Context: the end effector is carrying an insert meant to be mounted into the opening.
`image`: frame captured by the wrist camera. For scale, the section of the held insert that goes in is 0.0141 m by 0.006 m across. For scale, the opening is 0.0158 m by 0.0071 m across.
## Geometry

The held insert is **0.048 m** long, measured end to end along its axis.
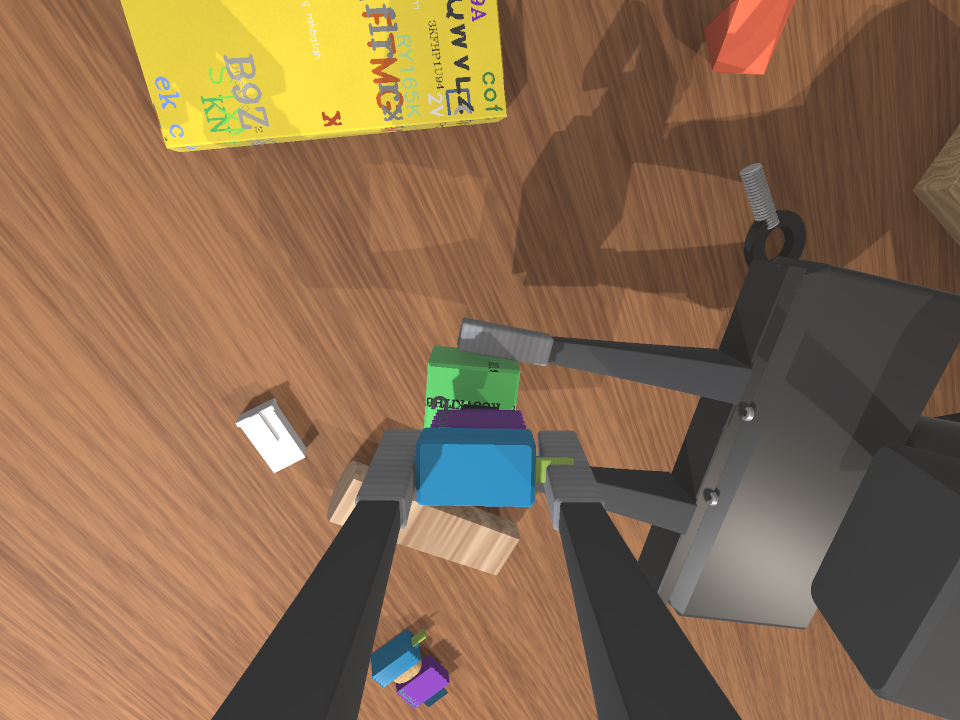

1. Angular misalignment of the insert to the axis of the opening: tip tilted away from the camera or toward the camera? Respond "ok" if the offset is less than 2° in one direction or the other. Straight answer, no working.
away

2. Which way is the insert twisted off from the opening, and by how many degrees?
Counterclockwise, 5°

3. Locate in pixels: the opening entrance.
x=478, y=416

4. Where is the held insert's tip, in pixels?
x=479, y=417

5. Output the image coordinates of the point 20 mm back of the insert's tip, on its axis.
x=478, y=436

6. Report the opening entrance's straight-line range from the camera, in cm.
15.2 cm

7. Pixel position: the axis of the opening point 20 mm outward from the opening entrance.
x=477, y=446

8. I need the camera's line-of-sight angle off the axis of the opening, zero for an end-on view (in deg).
25

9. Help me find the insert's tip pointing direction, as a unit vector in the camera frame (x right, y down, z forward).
[0.02, -0.14, 0.99]

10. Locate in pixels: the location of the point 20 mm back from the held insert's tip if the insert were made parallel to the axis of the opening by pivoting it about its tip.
x=478, y=448

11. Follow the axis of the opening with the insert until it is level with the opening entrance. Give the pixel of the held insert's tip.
x=479, y=415
